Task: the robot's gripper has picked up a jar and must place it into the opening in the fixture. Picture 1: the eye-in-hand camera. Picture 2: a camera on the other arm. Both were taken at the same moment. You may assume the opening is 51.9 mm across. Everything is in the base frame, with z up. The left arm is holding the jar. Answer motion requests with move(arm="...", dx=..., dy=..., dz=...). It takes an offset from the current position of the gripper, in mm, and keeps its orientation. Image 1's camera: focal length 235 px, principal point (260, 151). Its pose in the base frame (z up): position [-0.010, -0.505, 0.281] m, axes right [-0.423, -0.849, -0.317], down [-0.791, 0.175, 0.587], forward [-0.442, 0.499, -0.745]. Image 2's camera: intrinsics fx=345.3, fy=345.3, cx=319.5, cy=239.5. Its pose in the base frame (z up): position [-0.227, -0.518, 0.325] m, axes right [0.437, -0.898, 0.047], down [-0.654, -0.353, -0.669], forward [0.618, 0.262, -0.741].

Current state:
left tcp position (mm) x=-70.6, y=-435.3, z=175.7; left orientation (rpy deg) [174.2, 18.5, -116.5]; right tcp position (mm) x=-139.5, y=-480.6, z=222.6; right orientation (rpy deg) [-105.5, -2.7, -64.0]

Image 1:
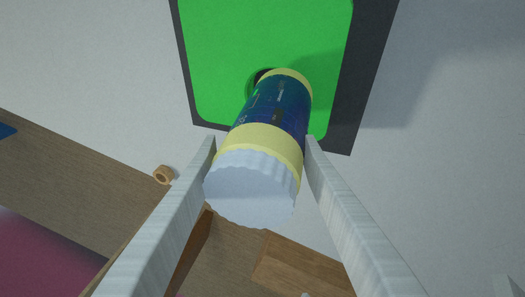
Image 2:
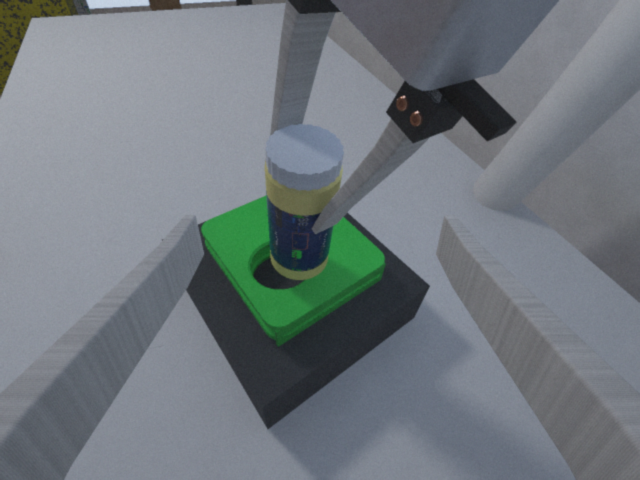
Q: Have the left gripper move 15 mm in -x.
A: move(arm="left", dx=-15.0, dy=0.0, dz=0.0)
